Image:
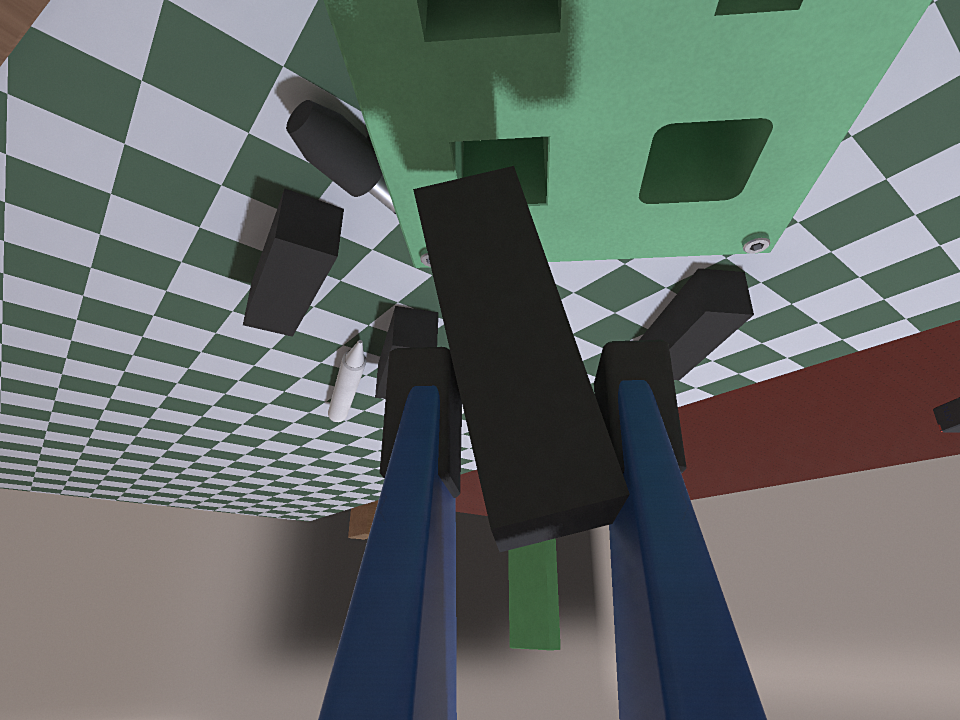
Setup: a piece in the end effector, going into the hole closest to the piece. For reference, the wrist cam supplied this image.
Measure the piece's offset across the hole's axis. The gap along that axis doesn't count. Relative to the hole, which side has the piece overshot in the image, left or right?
Left
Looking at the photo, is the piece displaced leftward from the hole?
Yes
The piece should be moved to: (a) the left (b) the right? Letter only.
b
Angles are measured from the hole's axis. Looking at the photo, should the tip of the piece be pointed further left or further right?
It should be pointed further right.
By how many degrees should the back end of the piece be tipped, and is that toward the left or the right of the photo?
13.0°, toward the left.
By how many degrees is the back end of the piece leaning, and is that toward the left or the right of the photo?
13.0°, toward the right.
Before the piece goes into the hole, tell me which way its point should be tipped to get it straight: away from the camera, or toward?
Toward
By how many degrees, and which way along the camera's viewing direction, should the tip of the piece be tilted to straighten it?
3.9° toward the camera
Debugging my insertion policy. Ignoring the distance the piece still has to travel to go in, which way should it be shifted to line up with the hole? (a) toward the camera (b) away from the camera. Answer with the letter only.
b
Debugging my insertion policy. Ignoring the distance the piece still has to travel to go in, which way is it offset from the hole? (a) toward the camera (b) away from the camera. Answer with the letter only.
a
